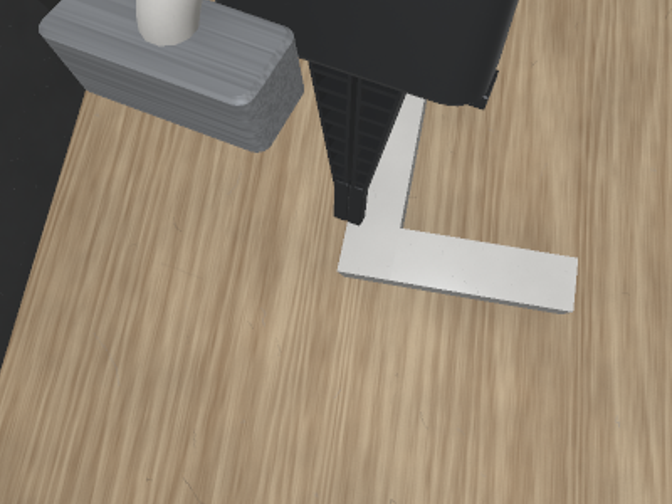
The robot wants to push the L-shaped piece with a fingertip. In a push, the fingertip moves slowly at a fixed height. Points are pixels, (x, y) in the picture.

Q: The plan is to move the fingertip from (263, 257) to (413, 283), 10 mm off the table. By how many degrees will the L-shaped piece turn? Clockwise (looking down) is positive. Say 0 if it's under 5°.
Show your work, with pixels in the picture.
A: In the picture, it goes mostly right.
The center of mass is at (428, 221).
The push's line passes below the center of mass.
Pushing right, below the center of mass, turns it counterclockwise.
Answer: -29
